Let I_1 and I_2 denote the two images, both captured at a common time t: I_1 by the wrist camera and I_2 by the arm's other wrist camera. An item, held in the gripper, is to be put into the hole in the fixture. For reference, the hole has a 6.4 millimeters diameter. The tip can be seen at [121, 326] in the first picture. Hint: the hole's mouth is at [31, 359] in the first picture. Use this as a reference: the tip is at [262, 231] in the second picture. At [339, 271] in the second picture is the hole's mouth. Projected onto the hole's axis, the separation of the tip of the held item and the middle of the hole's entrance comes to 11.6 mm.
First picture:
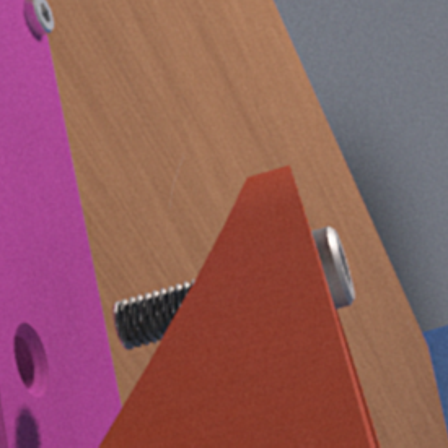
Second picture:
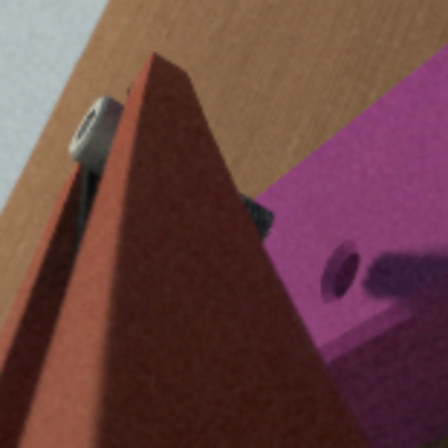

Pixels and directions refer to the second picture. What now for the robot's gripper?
Tilt the item's tail end 3 deg toward the bottom of the picture, pivoting on its tip. Shift the item 0.9 mm toward the viewer. Then slide it straight in.
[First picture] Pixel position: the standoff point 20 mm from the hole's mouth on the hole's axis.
[188, 312]
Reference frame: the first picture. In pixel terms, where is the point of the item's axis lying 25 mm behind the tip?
[326, 269]
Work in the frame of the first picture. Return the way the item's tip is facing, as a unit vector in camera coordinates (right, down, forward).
[-0.95, 0.29, 0.11]
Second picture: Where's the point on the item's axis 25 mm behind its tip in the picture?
[100, 133]
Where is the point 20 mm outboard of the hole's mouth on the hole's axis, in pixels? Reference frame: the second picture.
[209, 202]
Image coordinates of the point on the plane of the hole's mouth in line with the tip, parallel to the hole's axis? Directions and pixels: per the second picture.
[336, 270]
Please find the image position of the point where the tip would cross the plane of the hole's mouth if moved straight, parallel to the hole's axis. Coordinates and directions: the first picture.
[32, 352]
